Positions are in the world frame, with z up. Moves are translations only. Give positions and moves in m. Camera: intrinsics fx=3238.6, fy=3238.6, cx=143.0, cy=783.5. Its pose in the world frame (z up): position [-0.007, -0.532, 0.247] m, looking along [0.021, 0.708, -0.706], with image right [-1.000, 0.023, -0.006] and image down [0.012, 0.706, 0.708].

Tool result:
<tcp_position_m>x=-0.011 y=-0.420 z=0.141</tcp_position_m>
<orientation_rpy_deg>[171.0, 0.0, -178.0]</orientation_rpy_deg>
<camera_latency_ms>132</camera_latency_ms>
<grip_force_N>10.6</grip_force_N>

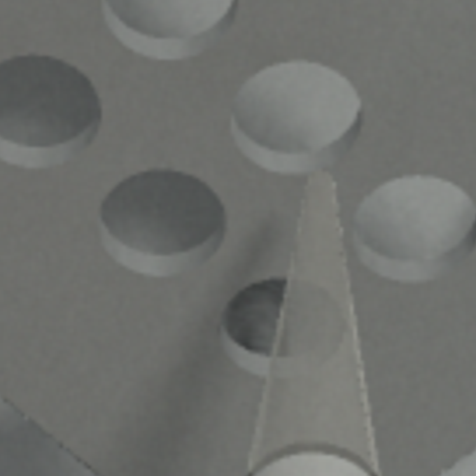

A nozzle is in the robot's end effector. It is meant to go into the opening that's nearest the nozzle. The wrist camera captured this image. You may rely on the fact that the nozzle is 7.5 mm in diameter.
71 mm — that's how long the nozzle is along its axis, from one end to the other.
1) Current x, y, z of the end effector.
x=-0.011 y=-0.420 z=0.141
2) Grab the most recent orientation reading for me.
[171.0, 0.0, -178.0]
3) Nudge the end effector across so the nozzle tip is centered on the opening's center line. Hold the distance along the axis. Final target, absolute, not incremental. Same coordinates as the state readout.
x=-0.010 y=-0.420 z=0.141
